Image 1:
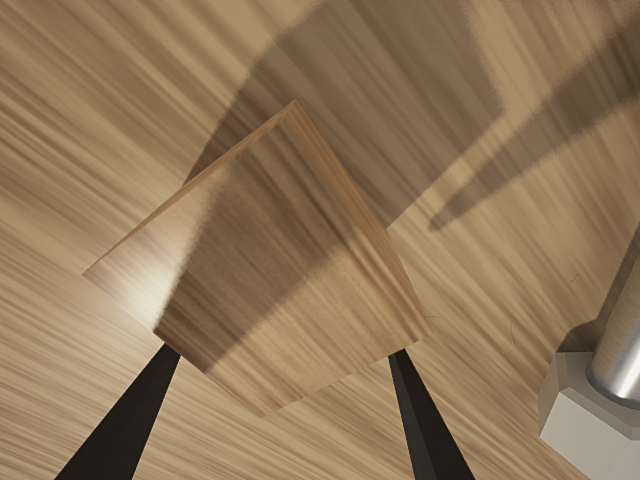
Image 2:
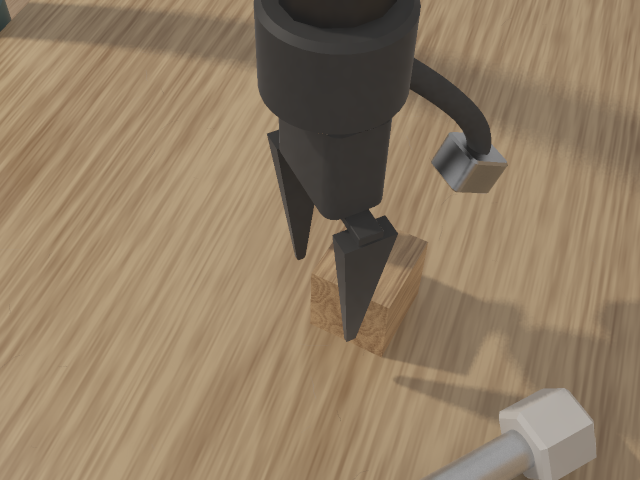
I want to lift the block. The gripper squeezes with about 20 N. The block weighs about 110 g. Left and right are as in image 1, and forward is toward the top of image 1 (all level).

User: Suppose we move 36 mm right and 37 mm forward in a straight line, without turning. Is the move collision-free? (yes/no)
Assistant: no
